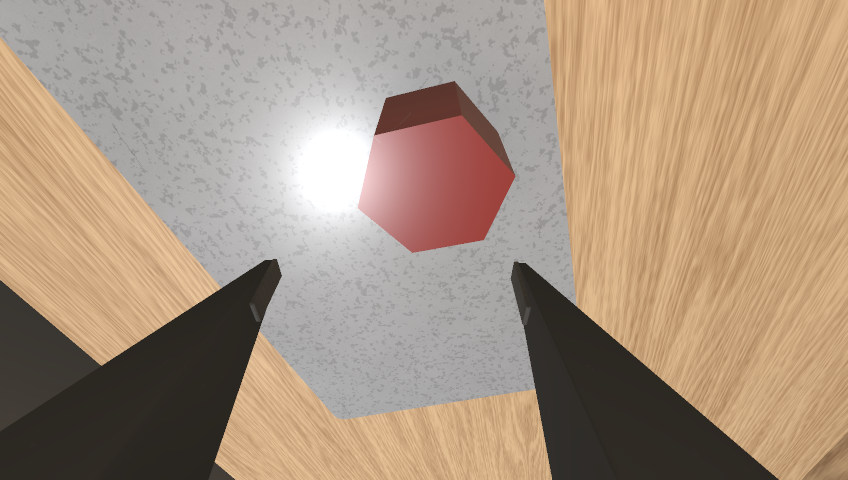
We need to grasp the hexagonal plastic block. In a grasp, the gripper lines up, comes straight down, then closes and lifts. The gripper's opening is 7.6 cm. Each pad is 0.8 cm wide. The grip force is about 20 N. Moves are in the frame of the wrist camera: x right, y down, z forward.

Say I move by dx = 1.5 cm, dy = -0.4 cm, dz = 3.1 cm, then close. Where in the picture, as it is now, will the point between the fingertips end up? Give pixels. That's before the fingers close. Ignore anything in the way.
[439, 252]

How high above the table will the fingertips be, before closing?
4.7 cm

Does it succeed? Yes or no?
No

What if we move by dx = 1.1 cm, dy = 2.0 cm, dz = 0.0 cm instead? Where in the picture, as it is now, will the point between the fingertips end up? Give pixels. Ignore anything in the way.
[429, 328]

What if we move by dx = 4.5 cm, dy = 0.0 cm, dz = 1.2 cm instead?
[523, 265]
